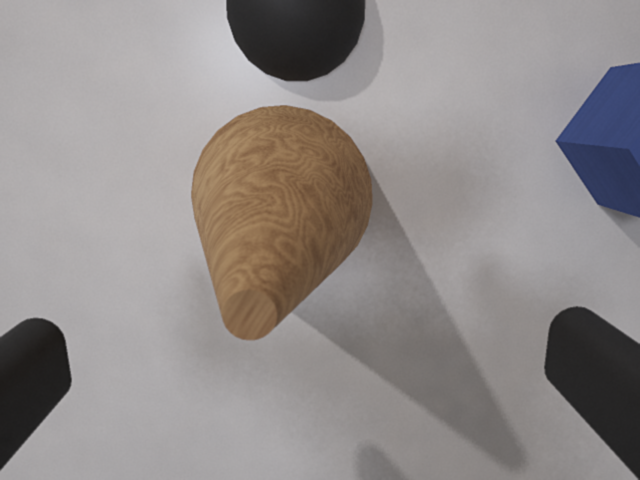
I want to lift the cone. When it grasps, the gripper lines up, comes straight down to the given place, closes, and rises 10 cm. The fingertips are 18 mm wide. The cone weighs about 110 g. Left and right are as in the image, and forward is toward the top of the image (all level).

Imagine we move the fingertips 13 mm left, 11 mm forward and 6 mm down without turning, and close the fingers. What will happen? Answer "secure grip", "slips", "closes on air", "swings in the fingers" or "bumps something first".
secure grip

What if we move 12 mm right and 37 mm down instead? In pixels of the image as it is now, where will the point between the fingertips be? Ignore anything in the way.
(352, 288)

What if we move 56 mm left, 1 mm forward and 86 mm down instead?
(157, 241)

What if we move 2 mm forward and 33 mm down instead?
(309, 287)

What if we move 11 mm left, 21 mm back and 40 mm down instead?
(272, 352)

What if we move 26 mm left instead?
(183, 354)

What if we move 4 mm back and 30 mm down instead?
(309, 313)

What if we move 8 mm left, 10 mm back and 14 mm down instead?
(277, 363)

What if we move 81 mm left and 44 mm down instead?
(28, 283)
